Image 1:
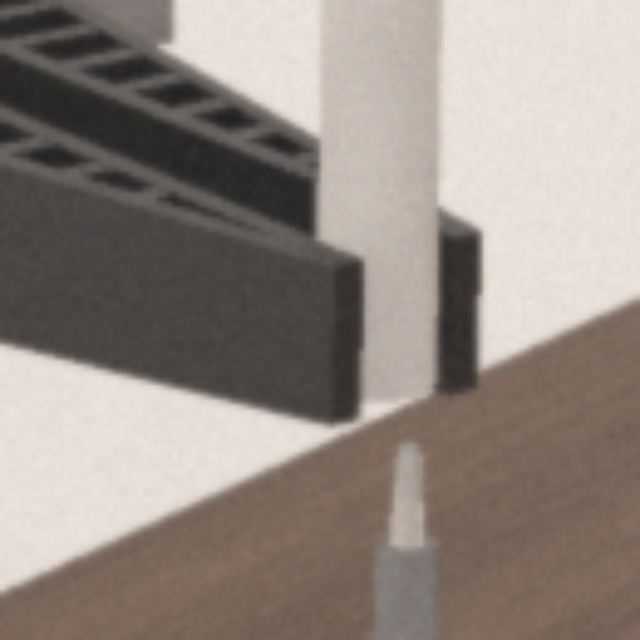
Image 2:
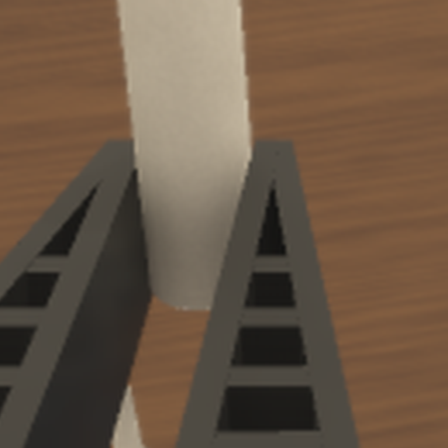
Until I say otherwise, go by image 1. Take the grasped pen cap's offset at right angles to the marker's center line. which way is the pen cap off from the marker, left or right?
left
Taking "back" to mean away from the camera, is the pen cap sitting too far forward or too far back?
too far forward
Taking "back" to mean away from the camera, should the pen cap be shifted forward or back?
back
